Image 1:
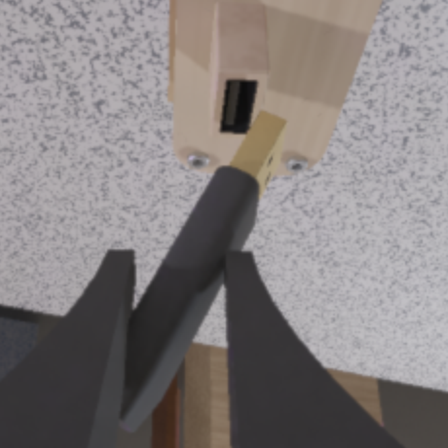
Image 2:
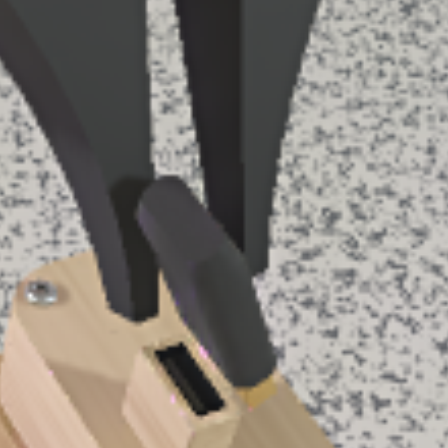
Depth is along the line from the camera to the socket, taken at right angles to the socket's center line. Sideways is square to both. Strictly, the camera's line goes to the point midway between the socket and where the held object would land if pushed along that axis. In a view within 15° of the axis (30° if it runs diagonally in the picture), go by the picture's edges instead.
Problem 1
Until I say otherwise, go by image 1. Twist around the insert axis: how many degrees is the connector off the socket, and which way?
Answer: 3.4°, counterclockwise
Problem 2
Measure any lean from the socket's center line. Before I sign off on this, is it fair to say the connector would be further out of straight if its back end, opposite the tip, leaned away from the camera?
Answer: Yes
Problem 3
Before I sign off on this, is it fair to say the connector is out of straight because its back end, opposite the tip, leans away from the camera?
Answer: Yes
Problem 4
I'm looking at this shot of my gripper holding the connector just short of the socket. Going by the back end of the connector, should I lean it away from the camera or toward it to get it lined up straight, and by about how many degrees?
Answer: Toward the camera, 1.7°
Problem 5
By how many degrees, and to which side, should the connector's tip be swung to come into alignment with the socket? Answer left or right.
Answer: 27.4 degrees, left
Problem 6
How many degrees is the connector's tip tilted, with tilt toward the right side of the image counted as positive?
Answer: 27.4°
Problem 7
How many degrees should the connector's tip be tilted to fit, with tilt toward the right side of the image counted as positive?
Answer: -27.4°
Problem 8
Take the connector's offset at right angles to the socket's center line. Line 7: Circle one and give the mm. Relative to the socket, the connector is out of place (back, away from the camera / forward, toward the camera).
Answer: Back, away from the camera, 4 mm
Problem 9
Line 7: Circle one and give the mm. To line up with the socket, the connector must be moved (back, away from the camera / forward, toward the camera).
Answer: Forward, toward the camera, 4 mm
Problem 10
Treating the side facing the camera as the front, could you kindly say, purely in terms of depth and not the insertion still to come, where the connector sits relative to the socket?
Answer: Behind it
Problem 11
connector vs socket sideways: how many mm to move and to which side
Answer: 5 mm, left
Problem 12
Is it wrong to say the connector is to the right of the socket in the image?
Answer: No
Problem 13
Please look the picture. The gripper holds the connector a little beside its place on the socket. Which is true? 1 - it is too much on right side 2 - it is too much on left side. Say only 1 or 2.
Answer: 1
